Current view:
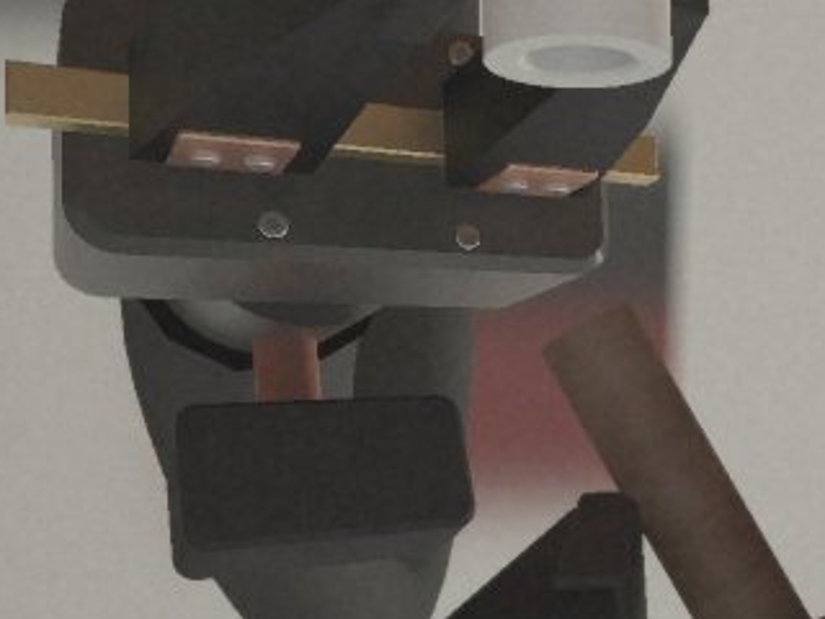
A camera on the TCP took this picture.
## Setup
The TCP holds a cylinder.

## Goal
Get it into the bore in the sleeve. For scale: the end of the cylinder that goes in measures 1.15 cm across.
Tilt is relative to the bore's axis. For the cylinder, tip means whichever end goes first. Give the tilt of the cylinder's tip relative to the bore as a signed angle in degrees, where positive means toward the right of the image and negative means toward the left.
-28°

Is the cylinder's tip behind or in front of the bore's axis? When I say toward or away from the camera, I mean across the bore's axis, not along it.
in front

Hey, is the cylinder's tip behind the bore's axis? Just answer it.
no

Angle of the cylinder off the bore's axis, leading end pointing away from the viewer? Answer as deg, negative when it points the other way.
5

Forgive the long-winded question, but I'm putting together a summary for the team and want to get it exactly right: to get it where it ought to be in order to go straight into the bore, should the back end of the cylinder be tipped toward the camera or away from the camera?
Away
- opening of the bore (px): (578, 63)
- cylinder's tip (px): (585, 328)
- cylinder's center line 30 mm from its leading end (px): (718, 560)
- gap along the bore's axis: 30.5 mm
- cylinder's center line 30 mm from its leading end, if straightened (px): (593, 596)
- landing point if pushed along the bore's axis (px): (577, 58)
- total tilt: 28°
